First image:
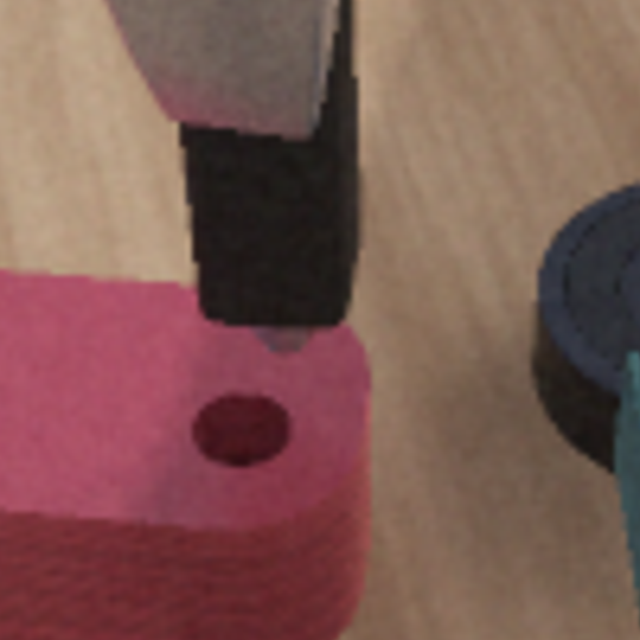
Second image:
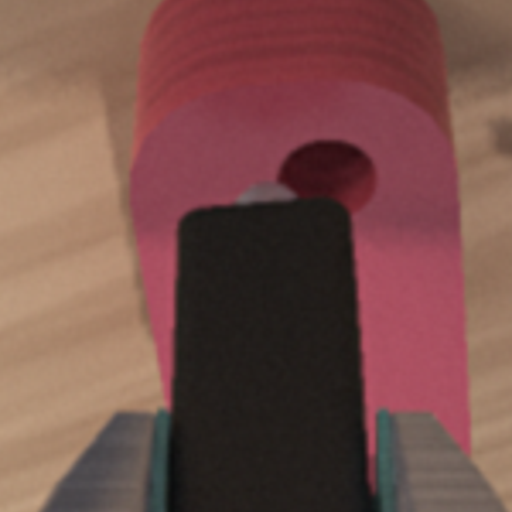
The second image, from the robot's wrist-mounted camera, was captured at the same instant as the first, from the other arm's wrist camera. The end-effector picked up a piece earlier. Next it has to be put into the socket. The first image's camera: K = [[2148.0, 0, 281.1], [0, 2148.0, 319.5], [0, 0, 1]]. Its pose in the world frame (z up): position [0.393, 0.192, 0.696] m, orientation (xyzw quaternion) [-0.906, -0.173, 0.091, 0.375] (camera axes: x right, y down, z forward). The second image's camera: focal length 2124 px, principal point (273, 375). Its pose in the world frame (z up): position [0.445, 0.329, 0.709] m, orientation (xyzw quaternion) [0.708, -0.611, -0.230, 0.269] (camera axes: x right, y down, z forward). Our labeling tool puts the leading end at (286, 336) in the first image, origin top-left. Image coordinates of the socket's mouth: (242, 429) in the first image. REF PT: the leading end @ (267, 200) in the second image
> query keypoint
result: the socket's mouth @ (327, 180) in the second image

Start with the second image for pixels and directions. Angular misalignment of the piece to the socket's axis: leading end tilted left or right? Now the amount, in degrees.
left, 1°
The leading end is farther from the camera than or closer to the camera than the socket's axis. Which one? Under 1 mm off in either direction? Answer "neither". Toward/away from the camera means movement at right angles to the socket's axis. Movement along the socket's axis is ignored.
closer
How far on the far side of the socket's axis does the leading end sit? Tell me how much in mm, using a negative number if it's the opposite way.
-3.1
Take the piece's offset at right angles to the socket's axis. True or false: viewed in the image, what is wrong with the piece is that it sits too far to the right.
False
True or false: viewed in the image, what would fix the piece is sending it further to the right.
True
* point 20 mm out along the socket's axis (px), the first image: (230, 263)
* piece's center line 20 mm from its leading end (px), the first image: (274, 163)
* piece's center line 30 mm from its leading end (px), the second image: (271, 445)
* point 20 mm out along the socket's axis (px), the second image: (332, 325)
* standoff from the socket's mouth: 7.0 mm
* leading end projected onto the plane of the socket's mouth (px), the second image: (267, 153)
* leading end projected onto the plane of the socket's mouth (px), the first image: (288, 391)
